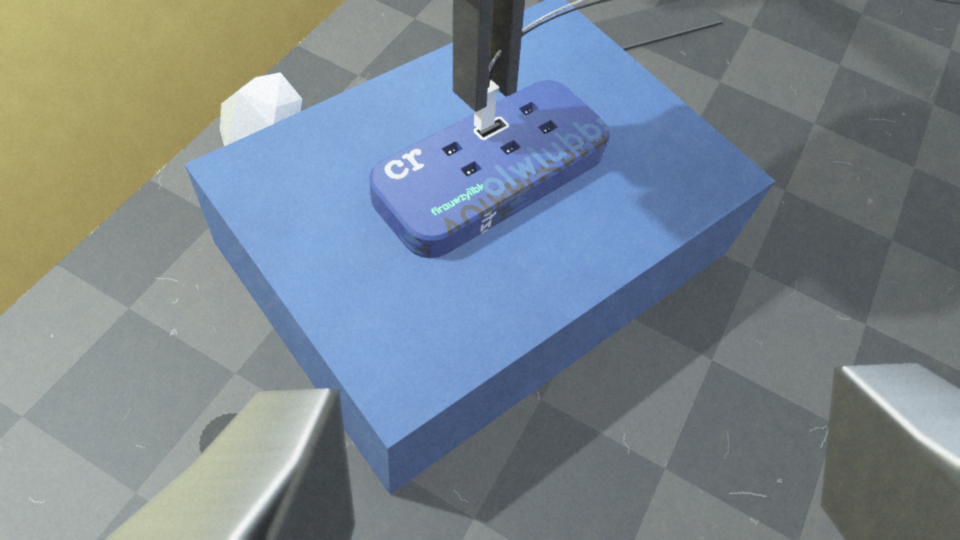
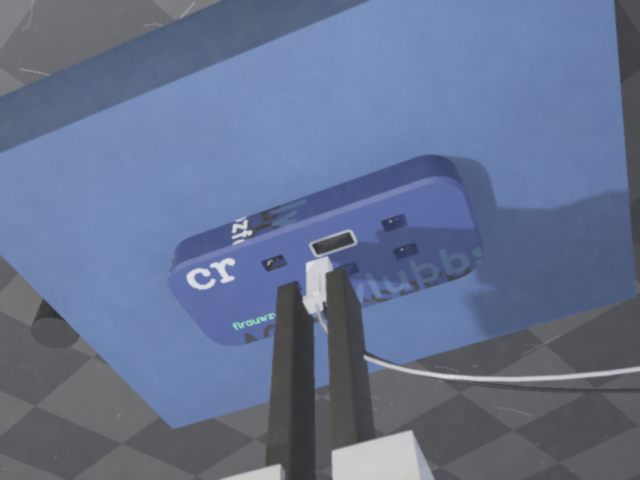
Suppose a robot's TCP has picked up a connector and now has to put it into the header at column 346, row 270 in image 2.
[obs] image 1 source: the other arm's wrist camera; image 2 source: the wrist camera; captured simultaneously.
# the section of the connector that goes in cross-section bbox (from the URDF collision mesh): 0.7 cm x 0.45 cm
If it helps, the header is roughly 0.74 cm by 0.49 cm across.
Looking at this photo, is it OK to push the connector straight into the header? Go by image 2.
No. Tilt the connector's tail end 5° to the far side, pivoting on its tip. Shift the connector 8 mm right and 9 mm to the far side. Then guide it straight in.
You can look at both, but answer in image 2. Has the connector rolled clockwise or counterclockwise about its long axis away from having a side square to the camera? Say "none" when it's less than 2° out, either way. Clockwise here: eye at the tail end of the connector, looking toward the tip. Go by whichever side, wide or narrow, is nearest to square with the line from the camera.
counterclockwise
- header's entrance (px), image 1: x=510, y=147
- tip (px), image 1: x=484, y=124
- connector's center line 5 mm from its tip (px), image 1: x=484, y=114
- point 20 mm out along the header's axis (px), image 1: x=517, y=111
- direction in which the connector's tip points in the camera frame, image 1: [-0.03, 0.59, 0.80]
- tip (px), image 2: x=319, y=264
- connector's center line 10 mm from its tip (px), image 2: x=320, y=285
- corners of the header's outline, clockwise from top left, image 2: x=333, y=268, x=355, y=261, x=360, y=272, x=338, y=279
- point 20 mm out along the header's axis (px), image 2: x=352, y=316
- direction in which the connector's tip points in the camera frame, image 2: [-0.02, -0.56, 0.83]
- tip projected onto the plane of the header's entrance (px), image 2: x=318, y=251
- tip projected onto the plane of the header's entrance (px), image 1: x=482, y=135
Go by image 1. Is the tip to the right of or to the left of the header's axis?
left
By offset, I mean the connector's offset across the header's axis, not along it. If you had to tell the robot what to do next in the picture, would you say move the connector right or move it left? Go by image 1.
I'd say move it right.
